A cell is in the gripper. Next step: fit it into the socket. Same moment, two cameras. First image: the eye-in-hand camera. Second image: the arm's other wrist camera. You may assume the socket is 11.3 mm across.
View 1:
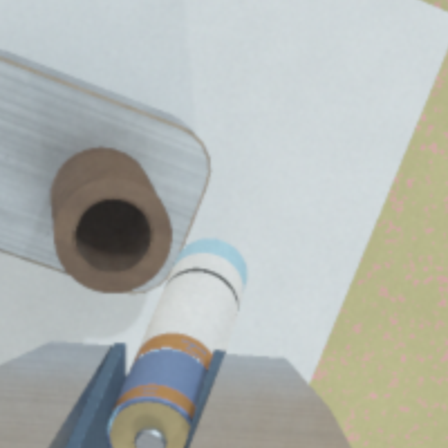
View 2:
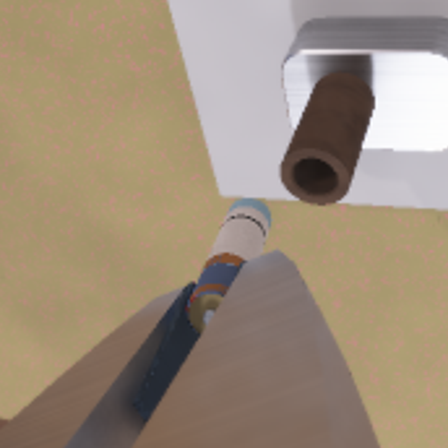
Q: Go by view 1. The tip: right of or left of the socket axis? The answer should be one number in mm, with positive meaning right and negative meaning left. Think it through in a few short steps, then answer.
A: Tip at (211, 270), socket at (113, 236)
Gap along the axis ≈ 13.1 mm
Pushed straight in, it lands at (199, 251)
Its miss has a component of 86.0 px right
Scale that way ≈ 6.64 px/mm
Offset = 86.0 / 6.64 = 13.0 mm
Answer: 13.0
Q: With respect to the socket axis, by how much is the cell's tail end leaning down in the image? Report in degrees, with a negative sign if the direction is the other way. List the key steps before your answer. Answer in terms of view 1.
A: Tip at (211, 270)
30 mm back along its center line: (174, 376)
If it were straight, that would be at (245, 328)
The difference has a component of 48.4 px down in the image
At about 7.94 px/mm, that's 48.4 / 7.94 = 6.1 mm
Its tail end leans asin(6.1 / 30) = 12° that way, so its tip points up in the image
Answer: 12
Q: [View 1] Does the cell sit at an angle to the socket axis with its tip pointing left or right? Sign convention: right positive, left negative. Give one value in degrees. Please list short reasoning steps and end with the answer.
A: Tip at (211, 270)
30 mm back along its center line: (174, 376)
If it were straight, that would be at (245, 328)
The difference has a component of 69.9 px left
At about 8.25 px/mm, that's 69.9 / 8.25 = 8.5 mm
Its tail end leans asin(8.5 / 30) = 16° that way, so its tip points right
Answer: 16
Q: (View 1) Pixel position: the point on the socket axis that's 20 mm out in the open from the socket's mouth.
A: (122, 266)
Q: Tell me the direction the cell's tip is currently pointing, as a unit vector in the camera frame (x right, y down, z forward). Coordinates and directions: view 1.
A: [0.10, -0.42, 0.90]
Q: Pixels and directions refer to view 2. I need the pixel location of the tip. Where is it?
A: (249, 217)
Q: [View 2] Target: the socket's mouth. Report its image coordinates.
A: (314, 177)
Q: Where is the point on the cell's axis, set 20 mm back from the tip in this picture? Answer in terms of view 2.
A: (235, 256)
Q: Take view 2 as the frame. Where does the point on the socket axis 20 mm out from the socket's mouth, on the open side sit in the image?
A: (293, 234)
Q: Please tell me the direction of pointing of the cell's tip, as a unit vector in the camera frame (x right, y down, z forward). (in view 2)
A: [0.10, -0.42, 0.90]
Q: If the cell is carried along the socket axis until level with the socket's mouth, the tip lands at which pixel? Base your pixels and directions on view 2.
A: (265, 182)
